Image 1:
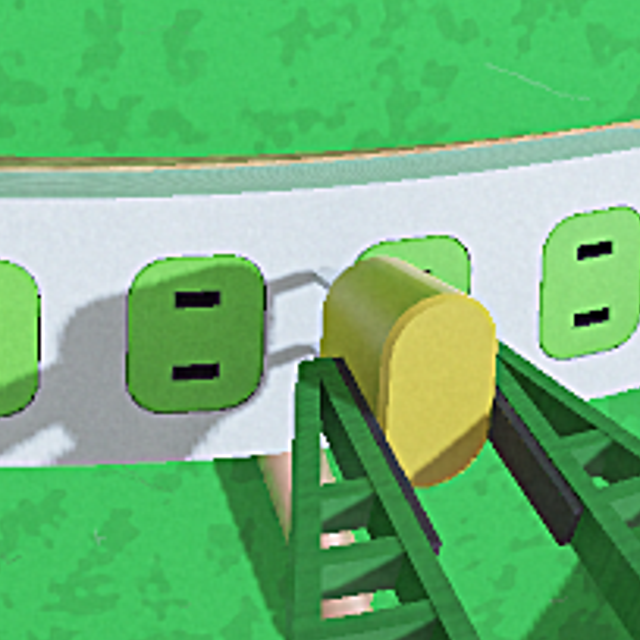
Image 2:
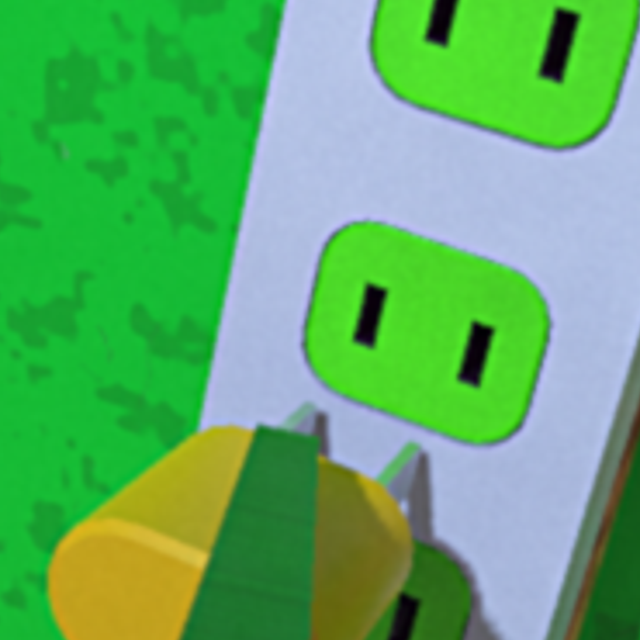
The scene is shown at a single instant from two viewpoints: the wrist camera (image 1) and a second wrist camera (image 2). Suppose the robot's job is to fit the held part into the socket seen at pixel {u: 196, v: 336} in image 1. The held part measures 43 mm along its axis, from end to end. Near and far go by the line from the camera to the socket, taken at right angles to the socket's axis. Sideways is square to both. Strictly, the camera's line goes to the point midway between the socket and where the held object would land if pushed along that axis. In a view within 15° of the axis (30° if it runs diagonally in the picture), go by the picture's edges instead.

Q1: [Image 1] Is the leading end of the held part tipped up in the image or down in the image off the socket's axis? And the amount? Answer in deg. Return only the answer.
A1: 0 degrees

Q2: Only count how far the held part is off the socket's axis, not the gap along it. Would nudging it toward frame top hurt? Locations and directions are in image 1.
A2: Yes

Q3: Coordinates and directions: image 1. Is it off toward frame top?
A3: Yes

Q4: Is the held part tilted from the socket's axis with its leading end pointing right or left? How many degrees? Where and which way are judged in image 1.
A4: 1 degree left

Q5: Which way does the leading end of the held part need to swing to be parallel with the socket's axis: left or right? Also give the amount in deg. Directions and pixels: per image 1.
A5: 1 degree right
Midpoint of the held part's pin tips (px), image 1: (329, 309)
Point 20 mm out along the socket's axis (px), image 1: (222, 376)
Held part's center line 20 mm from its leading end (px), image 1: (373, 344)
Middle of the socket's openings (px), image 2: (354, 601)
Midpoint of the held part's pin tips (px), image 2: (358, 446)
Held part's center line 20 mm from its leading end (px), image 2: (286, 519)
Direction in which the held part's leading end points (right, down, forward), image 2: [0.33, -0.23, 0.92]
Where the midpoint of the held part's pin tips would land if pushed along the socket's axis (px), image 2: (365, 438)
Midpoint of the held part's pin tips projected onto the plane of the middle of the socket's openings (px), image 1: (325, 306)

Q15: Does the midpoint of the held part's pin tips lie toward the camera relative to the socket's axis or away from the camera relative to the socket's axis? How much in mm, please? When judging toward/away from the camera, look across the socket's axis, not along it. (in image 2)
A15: 18 mm toward

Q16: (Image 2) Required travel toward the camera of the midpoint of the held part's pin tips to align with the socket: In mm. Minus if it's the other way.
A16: -18
